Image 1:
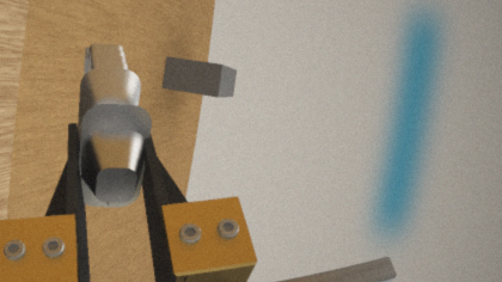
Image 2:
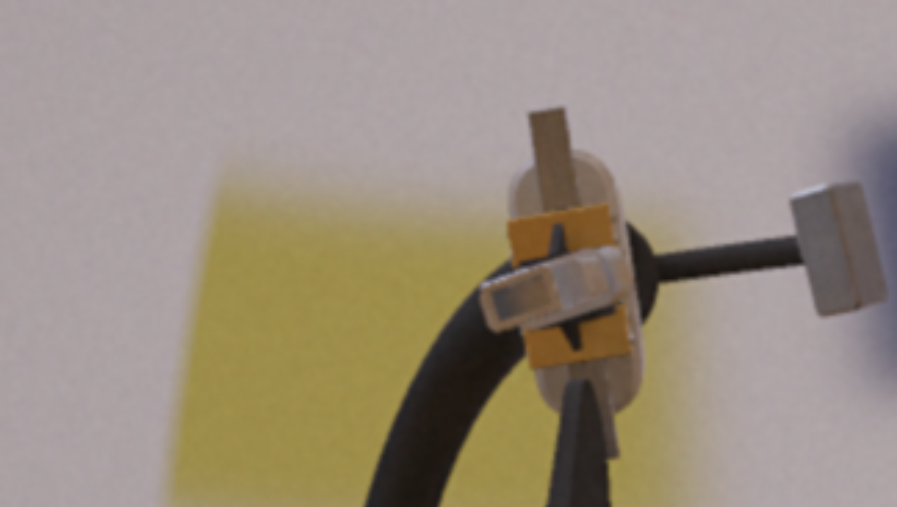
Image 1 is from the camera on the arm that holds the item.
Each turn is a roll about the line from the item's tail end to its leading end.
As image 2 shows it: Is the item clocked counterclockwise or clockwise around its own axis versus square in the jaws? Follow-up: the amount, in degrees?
counterclockwise, 9°
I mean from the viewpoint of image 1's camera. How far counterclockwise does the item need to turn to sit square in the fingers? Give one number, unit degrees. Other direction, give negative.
+9
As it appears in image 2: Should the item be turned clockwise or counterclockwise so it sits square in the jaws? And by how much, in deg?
clockwise, 9°
